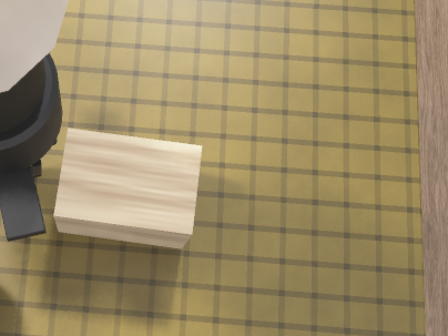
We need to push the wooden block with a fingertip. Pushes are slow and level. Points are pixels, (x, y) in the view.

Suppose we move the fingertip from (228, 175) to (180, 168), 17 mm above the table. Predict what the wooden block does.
It slides, and turns counterclockwise by about 15° (seen from above).
